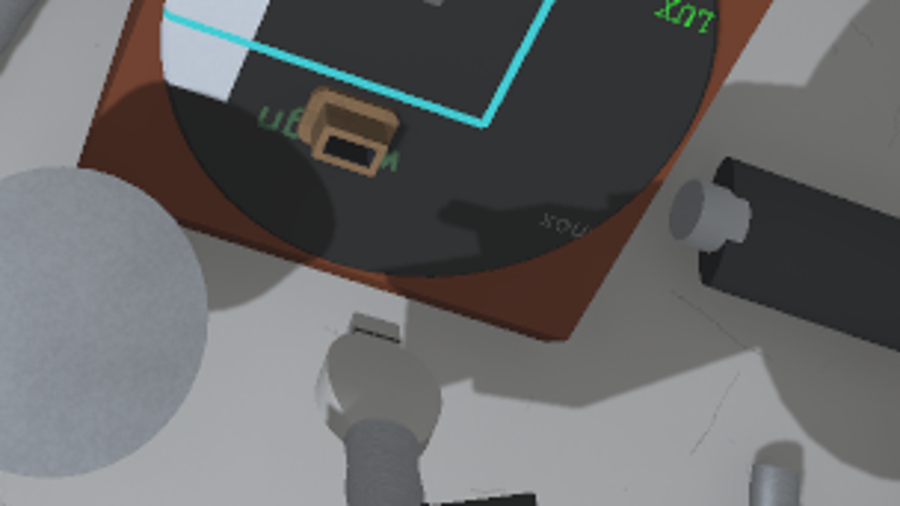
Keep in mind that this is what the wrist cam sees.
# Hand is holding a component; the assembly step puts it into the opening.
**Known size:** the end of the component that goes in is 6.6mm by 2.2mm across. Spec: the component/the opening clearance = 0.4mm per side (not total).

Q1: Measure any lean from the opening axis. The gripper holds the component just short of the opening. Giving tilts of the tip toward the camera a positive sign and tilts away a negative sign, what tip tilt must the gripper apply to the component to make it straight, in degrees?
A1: +7°
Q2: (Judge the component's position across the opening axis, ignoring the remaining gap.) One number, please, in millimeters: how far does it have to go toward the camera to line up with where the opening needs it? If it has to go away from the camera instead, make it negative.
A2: +11.2 mm
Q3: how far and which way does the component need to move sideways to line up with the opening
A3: 1.3 mm left
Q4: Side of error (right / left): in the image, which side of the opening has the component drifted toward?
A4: Right
